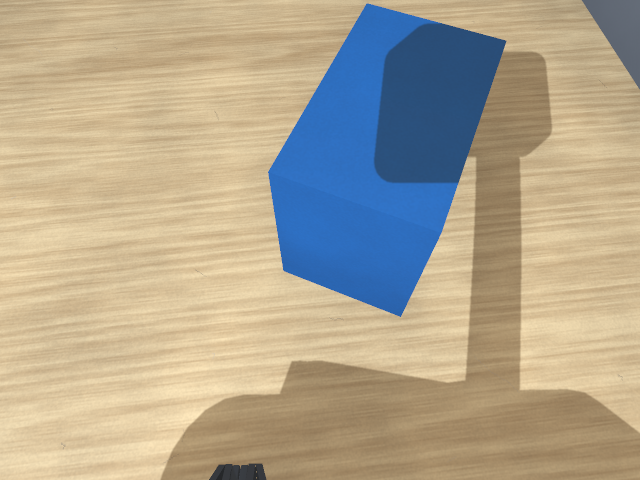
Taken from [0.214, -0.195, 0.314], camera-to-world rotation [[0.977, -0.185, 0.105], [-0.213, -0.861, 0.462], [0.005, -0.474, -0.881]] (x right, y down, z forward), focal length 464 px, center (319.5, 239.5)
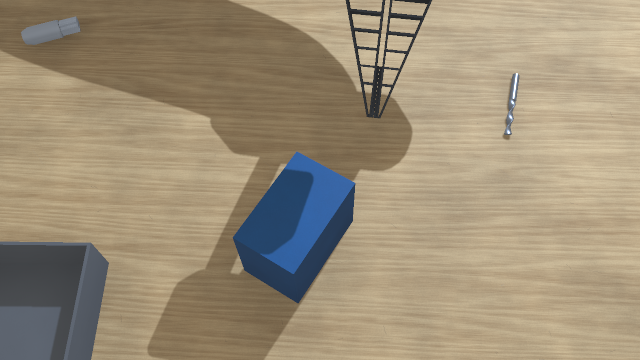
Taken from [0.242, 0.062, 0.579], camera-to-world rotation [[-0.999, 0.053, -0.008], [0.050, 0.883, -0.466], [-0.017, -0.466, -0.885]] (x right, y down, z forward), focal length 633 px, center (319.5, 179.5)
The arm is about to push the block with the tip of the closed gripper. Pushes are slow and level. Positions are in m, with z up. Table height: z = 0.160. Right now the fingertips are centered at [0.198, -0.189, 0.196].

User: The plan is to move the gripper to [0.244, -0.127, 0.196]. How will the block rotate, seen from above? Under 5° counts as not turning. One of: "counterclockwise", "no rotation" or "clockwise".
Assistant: no rotation

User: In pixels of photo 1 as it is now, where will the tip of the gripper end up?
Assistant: [366, 213]
